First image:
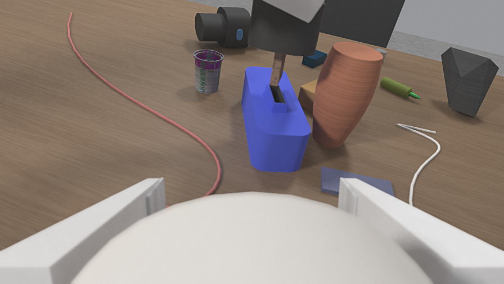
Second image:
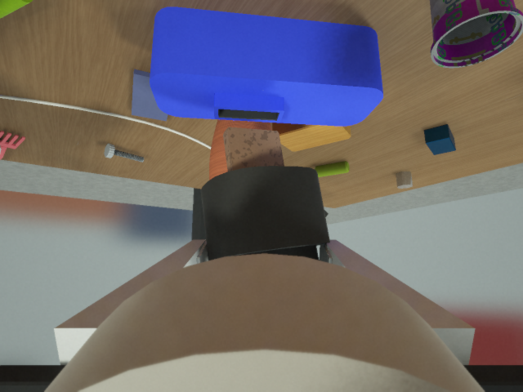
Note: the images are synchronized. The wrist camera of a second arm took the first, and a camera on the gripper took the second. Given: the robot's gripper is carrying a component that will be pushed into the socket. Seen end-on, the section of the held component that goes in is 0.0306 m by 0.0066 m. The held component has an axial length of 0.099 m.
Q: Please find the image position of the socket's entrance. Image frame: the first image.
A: x=276, y=93
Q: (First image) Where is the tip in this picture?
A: x=275, y=80
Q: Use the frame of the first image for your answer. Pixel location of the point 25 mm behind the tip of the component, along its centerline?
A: x=281, y=51
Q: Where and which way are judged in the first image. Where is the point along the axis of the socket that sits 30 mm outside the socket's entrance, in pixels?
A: x=283, y=60
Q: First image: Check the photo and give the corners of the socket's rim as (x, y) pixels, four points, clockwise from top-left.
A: x=269, y=84, x=278, y=85, x=285, y=103, x=275, y=102
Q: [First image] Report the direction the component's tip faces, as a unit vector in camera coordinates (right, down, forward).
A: [-0.13, 0.87, 0.47]
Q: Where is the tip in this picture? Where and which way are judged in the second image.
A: x=251, y=131
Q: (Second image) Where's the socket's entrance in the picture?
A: x=248, y=115
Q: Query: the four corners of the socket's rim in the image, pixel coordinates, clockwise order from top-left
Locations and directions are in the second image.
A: x=219, y=109, x=278, y=113, x=276, y=120, x=219, y=117
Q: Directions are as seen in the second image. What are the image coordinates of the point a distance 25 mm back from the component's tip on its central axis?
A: x=257, y=175
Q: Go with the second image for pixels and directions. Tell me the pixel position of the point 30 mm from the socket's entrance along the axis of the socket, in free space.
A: x=248, y=166
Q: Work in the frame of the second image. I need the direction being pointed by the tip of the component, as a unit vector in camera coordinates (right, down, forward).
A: [-0.14, -0.97, 0.19]
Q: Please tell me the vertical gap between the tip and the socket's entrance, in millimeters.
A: 11
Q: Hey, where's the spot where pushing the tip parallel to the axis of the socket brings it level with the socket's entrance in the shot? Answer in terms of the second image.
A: x=251, y=112
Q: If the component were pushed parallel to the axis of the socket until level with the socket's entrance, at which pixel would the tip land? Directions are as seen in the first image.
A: x=273, y=92
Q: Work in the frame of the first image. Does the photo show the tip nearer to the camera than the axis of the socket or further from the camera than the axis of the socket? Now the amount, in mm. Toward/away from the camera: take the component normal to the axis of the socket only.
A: 0 mm
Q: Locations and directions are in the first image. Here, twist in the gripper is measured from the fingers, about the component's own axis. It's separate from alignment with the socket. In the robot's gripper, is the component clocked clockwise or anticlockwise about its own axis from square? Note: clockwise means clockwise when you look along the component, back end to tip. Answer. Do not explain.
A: clockwise
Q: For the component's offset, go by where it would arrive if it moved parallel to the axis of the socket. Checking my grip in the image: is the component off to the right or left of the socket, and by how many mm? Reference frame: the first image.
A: Left, 3 mm
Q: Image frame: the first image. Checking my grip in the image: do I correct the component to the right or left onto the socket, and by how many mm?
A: Right, 3 mm
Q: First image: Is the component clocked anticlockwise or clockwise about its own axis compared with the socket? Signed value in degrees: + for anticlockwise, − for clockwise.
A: -19
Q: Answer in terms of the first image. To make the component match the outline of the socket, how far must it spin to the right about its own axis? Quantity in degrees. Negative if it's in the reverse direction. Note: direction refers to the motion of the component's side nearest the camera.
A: 19
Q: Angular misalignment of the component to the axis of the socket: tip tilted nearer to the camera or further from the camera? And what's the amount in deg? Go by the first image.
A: 8° nearer
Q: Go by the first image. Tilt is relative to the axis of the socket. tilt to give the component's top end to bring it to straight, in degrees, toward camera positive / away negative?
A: +8°
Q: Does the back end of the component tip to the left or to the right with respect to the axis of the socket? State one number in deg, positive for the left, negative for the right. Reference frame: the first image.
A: 1
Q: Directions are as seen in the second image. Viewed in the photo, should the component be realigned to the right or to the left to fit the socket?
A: Left
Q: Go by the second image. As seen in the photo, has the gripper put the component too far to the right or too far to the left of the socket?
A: It has put it too far to the right.
